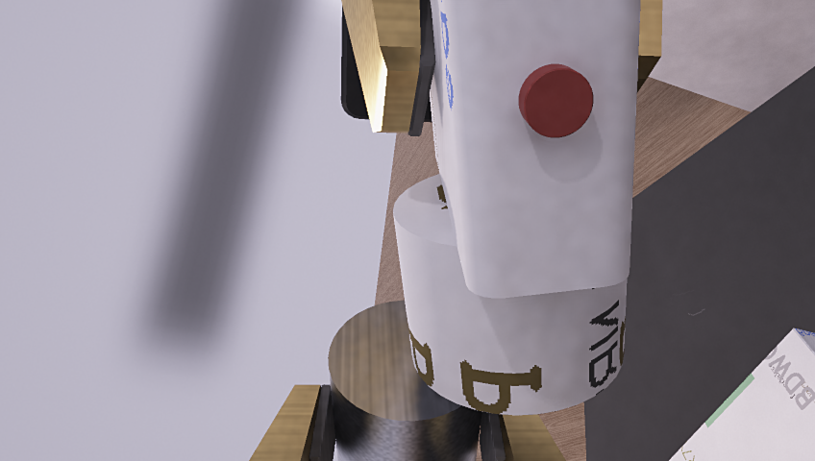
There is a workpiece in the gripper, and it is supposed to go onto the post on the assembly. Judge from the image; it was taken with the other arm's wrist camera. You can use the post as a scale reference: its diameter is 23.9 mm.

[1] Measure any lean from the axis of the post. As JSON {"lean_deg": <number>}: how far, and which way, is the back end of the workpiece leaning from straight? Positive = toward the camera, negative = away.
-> {"lean_deg": -10.7}
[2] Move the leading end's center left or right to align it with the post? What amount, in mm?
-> left, 15 mm
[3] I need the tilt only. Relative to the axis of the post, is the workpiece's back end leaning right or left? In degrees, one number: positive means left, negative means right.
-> 8.3
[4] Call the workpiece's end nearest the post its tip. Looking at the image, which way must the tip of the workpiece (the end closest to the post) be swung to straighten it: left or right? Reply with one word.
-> left
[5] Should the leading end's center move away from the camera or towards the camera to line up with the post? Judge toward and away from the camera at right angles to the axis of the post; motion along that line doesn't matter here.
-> away
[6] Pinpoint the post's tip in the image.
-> [408, 354]
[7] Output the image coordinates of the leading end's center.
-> [514, 345]
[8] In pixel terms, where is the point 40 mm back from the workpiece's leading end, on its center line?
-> [500, 47]
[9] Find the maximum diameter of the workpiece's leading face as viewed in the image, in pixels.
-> 211 px
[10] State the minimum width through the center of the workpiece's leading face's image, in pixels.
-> 123 px
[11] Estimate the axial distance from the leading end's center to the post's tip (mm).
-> 6 mm
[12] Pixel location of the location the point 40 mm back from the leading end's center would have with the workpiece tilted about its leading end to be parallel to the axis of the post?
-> [559, 63]
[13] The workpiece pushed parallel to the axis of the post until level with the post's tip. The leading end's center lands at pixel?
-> [509, 376]
